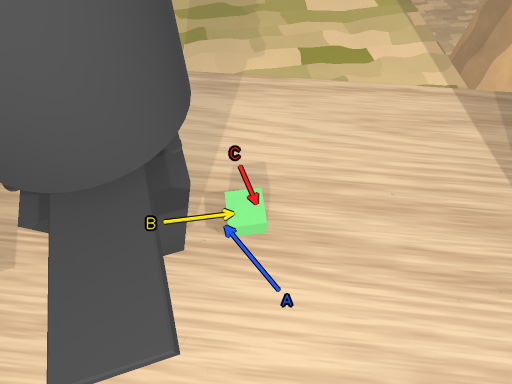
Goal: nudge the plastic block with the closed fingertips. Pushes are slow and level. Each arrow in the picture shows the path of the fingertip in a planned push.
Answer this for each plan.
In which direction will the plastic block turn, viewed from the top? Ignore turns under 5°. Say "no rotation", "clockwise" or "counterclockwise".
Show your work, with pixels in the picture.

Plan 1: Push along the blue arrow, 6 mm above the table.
Center of mass: (245, 212)
Path: (278, 289) to (226, 227)
Looking along the push, its line passes 14 mm left of the center of mass.
Pushing on the left turns it clockwise.
Answer: clockwise
